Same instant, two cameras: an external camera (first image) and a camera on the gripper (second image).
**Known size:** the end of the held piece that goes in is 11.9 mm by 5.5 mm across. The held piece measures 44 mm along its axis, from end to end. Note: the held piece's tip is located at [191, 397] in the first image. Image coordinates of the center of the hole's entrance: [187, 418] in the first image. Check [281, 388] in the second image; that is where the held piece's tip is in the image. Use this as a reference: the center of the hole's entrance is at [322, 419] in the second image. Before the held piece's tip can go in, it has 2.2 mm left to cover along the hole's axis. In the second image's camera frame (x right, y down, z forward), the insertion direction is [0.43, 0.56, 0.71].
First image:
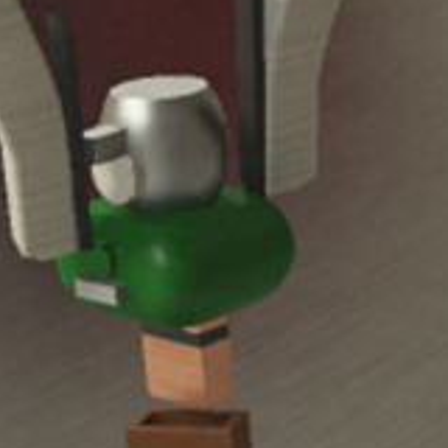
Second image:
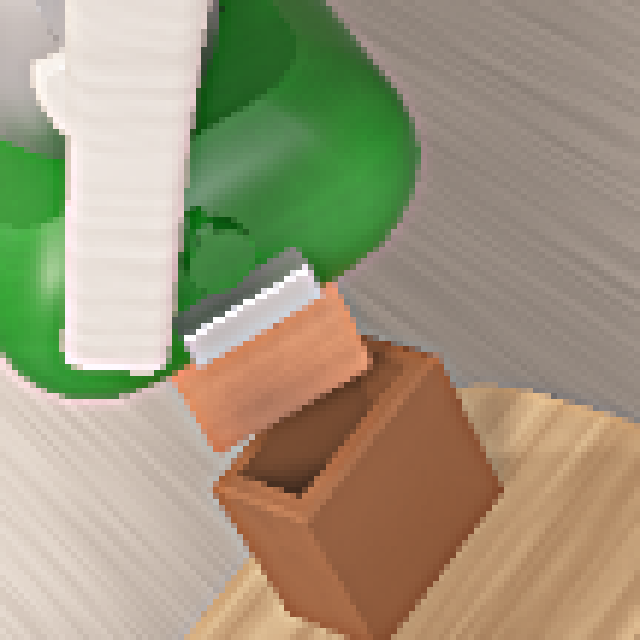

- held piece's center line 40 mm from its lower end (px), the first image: [161, 115]
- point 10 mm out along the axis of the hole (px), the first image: [181, 350]
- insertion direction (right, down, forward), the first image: [0.07, 0.91, 0.40]
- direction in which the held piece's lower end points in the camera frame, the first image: [0.08, 0.90, 0.42]
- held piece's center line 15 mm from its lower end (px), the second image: [197, 234]
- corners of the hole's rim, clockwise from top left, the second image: [342, 344], [407, 363], [301, 497], [237, 474]
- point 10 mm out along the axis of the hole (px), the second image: [267, 319]
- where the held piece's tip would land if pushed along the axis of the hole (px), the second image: [293, 409]
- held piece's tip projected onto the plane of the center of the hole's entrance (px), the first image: [193, 412]

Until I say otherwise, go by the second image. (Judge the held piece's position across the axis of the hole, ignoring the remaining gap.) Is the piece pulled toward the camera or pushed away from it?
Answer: pushed

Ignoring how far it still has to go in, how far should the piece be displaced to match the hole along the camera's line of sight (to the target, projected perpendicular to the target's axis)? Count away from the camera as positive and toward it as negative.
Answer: -2.3 mm

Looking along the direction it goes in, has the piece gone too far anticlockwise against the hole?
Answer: No

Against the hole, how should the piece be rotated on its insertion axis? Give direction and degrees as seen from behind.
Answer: Anticlockwise 30°

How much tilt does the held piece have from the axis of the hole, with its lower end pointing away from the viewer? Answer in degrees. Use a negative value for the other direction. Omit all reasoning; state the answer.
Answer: 1

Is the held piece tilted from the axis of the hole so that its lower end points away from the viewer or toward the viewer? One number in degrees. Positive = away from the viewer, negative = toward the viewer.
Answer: 1

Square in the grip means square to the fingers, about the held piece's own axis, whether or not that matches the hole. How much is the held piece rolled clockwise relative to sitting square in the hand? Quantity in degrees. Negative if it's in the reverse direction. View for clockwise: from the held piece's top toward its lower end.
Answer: -25

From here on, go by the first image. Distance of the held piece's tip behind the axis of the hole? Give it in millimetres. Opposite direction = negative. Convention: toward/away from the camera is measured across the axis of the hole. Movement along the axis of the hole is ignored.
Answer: 2.5
